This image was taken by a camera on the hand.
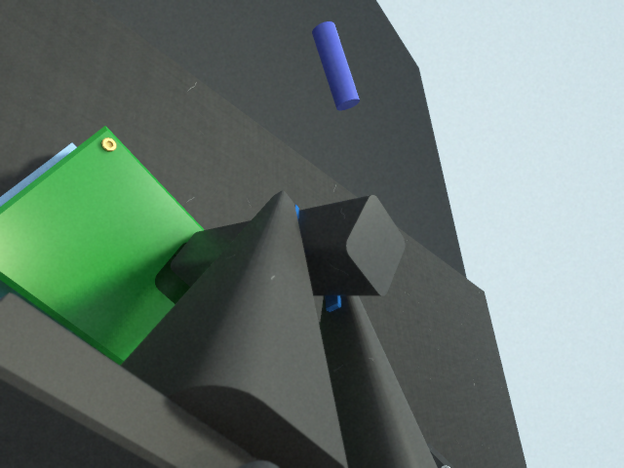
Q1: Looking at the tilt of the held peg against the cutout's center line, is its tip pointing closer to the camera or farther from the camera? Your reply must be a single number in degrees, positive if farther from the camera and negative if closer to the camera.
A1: 1
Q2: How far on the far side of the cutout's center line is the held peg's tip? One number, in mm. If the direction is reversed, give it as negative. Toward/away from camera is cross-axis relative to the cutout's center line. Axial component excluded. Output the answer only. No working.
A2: 5
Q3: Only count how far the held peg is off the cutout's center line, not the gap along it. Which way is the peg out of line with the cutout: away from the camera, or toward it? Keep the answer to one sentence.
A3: It is out of line away from the camera.
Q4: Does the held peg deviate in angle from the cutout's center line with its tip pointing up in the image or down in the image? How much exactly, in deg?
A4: 0°
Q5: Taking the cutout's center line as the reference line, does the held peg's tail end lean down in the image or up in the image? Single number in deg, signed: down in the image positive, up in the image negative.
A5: 0
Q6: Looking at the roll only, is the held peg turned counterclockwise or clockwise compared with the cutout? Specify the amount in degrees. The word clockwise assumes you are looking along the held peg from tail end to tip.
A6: Counterclockwise, 1°
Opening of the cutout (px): (190, 278)
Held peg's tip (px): (200, 263)
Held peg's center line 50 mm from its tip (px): (282, 255)
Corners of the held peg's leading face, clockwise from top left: (198, 228), (230, 260), (203, 298), (167, 266)
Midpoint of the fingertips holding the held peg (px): (311, 233)
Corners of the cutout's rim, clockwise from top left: (187, 237), (224, 275), (192, 320), (150, 282)
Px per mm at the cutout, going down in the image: 2.5
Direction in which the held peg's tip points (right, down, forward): [-0.72, 0.11, 0.69]
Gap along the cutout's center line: 0 mm
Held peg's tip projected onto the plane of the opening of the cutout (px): (200, 263)
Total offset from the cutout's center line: 8 mm
